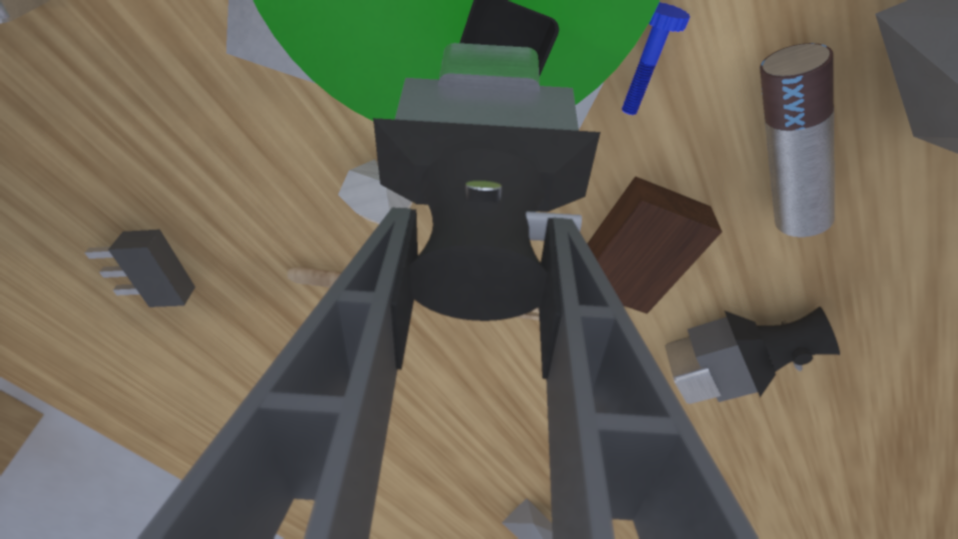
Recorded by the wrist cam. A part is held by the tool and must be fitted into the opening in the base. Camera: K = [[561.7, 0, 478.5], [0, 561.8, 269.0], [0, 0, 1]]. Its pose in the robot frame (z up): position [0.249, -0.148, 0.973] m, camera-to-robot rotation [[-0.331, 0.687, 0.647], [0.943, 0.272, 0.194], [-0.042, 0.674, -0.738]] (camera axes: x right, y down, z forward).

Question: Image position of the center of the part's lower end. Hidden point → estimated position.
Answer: (488, 86)
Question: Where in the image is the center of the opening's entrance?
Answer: (504, 49)
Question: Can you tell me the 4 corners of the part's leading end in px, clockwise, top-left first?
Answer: (446, 42), (536, 48), (526, 126), (446, 121)
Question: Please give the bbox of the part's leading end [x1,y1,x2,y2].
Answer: [446, 42, 536, 126]
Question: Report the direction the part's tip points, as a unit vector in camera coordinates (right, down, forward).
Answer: [0.04, -0.73, 0.68]
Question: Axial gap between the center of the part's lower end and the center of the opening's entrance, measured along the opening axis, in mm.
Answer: 24.0 mm
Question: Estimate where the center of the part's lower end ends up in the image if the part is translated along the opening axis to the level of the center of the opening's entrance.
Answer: (491, 53)
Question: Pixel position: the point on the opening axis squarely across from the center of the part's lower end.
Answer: (503, 82)
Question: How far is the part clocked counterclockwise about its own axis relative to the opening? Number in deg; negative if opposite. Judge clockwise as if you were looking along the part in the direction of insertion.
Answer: +17
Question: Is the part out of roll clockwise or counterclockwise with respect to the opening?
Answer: counterclockwise
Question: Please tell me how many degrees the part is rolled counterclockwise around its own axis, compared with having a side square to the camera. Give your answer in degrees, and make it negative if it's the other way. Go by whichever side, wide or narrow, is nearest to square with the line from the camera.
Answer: 0
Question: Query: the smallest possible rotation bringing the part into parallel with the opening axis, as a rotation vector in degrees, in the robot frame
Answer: [2, -4, 0]
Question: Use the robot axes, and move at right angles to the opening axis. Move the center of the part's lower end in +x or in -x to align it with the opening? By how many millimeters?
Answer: 2.5 mm -x
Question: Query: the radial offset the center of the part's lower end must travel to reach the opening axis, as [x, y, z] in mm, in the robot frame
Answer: [-2.5, 3.4, 0.0]
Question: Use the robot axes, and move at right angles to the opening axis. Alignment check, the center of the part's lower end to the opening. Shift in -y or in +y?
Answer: +y
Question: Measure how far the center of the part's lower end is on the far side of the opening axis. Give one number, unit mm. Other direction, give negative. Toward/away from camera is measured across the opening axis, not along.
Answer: +1.3
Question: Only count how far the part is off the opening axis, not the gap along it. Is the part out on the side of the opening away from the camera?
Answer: Yes
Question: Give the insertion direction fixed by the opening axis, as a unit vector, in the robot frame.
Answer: [0.00, 0.00, -1.00]
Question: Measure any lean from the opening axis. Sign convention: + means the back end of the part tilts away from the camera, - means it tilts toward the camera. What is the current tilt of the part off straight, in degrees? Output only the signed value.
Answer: +5
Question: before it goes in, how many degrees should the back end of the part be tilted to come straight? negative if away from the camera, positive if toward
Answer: +5°
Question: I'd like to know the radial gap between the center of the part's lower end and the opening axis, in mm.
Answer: 4.2
